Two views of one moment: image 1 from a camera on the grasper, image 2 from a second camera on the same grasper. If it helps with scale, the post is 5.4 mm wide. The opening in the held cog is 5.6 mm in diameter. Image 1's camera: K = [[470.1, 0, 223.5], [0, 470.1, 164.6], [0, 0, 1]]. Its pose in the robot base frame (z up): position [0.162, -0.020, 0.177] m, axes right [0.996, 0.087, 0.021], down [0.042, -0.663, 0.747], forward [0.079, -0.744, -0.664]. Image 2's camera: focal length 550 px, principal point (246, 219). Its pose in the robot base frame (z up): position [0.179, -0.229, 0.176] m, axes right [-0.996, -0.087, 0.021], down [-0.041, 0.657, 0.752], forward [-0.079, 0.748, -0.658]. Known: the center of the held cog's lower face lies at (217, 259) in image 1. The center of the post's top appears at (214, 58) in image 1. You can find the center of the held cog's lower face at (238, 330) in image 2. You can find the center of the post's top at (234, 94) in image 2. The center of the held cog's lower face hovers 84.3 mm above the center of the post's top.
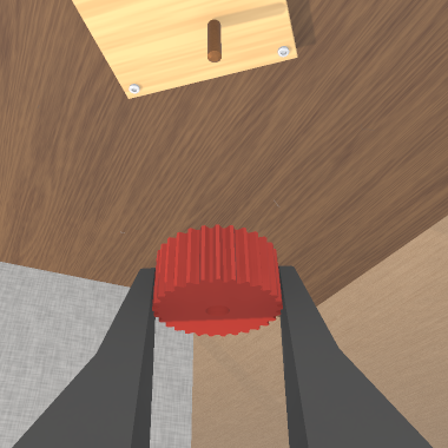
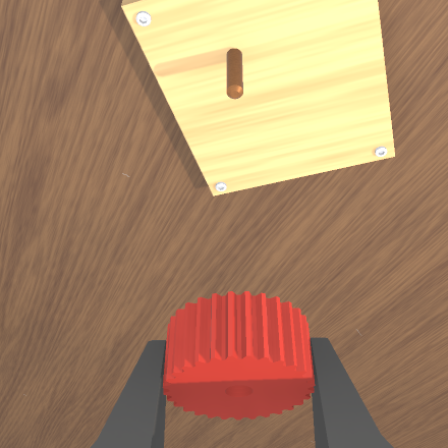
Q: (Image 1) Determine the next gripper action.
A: It's lined up and straight, so guide it straight on.
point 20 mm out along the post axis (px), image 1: (215, 93)
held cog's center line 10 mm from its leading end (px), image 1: (217, 295)
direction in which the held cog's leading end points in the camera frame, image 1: [-0.02, -0.74, 0.67]
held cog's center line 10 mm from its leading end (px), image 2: (238, 373)
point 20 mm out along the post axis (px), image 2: (235, 135)
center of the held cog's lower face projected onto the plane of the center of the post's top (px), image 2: (235, 94)
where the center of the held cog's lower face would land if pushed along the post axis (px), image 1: (214, 58)
